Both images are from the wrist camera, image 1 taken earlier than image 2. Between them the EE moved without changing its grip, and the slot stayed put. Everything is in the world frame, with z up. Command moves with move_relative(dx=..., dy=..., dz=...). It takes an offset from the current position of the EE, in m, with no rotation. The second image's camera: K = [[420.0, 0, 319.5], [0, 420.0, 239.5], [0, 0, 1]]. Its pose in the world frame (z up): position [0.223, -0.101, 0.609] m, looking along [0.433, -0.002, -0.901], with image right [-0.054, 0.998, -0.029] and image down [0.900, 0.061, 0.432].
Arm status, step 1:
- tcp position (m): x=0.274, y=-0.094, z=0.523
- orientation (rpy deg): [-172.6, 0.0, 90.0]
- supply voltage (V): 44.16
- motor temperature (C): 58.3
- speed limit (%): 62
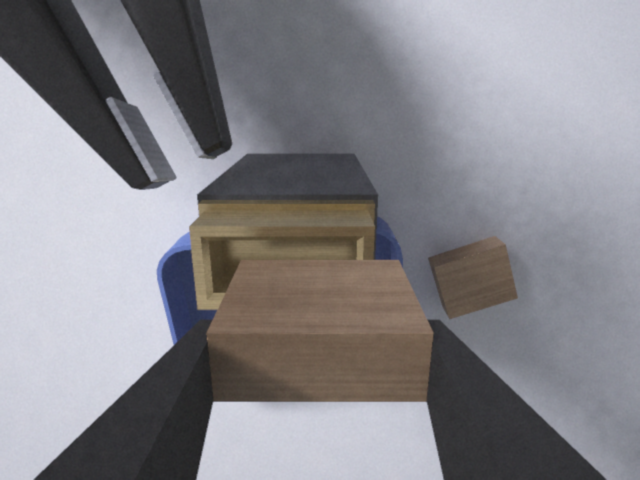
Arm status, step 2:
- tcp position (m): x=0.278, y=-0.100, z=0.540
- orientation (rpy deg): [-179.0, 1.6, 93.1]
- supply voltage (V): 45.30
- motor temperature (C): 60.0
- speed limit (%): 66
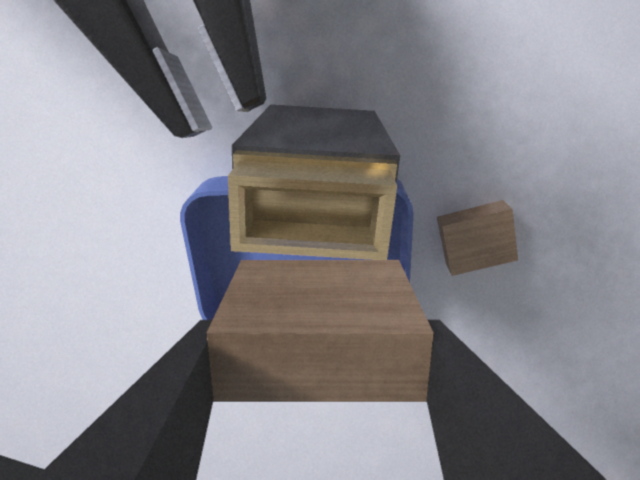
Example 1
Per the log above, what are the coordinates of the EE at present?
x=0.278, y=-0.100, z=0.540

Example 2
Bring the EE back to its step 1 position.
move_relative(dx=-0.004, dy=0.006, dz=-0.017)
